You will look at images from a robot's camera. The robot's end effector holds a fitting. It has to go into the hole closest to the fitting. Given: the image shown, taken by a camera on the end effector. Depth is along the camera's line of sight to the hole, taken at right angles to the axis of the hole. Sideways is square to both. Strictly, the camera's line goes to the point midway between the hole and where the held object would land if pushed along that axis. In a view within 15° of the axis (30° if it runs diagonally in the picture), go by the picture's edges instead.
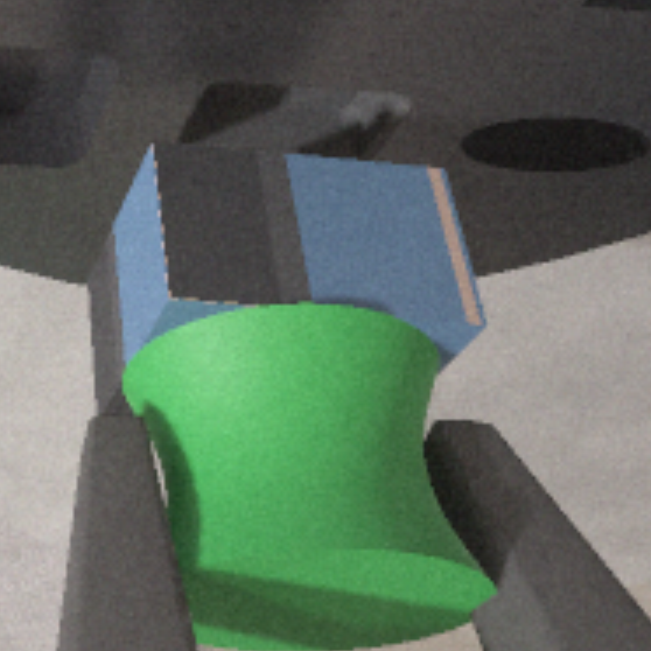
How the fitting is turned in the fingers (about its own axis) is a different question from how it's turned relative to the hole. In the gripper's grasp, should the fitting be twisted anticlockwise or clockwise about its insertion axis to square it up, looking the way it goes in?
Anticlockwise

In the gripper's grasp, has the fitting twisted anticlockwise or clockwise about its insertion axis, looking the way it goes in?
Clockwise

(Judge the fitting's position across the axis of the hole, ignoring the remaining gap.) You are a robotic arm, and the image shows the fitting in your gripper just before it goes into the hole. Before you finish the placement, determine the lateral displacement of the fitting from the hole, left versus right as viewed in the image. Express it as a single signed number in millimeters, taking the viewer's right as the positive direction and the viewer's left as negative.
-6 mm

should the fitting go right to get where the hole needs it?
yes

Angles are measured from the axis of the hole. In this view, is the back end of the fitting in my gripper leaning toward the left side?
Yes

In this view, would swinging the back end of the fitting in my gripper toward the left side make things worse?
Yes

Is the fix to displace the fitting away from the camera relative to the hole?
Yes

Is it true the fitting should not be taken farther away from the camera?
No
